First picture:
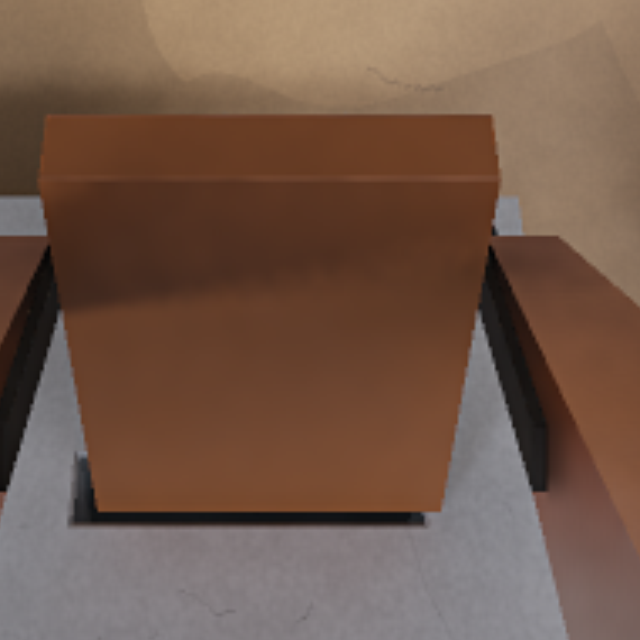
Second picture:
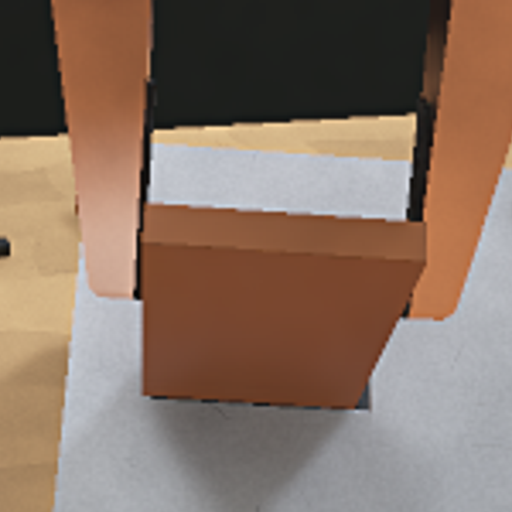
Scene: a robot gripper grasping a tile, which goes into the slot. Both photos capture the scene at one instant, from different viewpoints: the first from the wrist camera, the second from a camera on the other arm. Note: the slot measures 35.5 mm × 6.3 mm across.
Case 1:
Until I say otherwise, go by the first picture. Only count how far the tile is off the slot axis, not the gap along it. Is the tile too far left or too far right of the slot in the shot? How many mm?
Right, 2.1 mm
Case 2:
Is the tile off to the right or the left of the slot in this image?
The right
